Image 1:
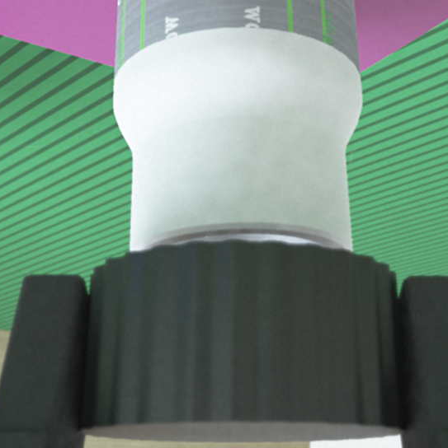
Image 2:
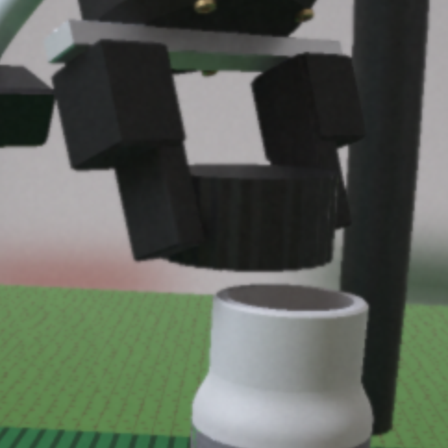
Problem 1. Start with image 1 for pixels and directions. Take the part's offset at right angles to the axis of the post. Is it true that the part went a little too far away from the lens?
No
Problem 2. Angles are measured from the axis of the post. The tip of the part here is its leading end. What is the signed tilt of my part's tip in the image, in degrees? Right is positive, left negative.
2°
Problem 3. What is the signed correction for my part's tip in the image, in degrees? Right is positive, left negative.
-2°
